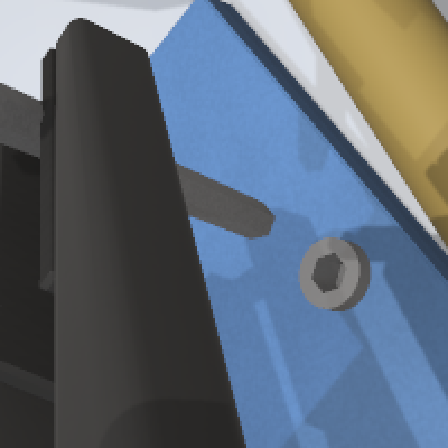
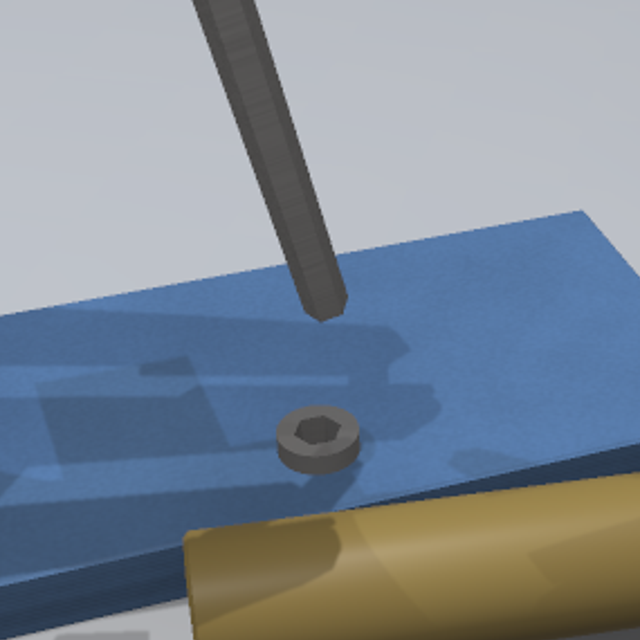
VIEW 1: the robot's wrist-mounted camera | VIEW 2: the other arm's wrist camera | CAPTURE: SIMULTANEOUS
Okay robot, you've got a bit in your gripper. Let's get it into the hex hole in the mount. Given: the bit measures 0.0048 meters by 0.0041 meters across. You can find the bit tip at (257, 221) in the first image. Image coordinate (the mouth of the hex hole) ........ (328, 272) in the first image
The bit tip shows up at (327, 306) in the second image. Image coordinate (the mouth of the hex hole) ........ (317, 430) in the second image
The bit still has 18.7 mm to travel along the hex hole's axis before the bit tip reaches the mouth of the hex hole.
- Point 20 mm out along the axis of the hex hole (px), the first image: (237, 248)
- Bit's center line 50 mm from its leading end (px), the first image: (80, 146)
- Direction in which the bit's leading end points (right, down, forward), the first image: [0.42, 0.19, 0.89]
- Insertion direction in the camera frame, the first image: [0.66, 0.21, 0.72]
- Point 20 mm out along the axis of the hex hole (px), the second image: (305, 279)
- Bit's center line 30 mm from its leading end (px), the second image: (246, 67)
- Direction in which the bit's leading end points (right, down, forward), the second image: [0.18, 0.55, 0.82]
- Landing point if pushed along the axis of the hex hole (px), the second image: (336, 448)
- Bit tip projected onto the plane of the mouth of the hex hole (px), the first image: (342, 245)

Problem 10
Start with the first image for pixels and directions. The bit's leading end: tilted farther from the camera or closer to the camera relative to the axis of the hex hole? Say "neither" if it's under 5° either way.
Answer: Farther

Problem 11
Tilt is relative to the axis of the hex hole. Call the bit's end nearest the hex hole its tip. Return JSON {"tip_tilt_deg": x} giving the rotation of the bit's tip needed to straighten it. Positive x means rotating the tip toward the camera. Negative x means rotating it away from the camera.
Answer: {"tip_tilt_deg": 17}

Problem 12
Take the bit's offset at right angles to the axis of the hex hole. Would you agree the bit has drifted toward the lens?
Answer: Yes

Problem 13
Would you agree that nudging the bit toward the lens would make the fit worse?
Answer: Yes

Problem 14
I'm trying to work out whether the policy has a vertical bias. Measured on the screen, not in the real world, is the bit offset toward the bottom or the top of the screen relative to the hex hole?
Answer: Top

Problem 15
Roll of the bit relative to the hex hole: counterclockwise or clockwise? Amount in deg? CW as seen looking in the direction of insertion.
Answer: Clockwise, 2°

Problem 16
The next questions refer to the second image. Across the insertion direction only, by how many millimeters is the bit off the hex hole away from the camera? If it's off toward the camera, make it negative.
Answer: -4 mm

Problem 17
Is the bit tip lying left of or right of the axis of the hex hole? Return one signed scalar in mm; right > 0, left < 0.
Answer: +2

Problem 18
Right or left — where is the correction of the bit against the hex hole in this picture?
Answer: Left
